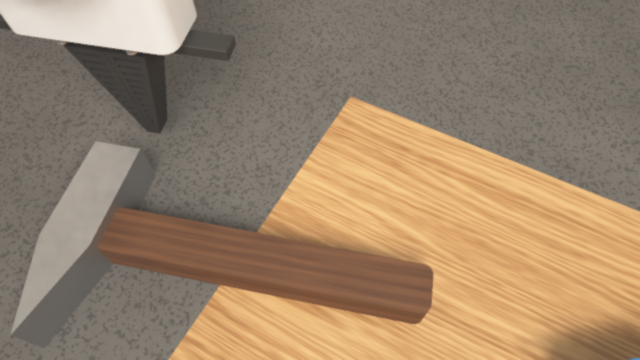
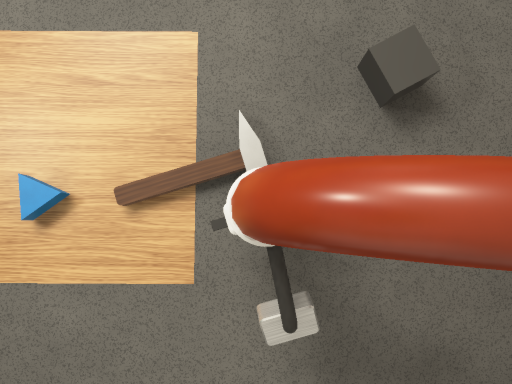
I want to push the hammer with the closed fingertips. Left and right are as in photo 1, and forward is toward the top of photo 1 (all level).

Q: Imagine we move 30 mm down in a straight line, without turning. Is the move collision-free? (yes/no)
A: no
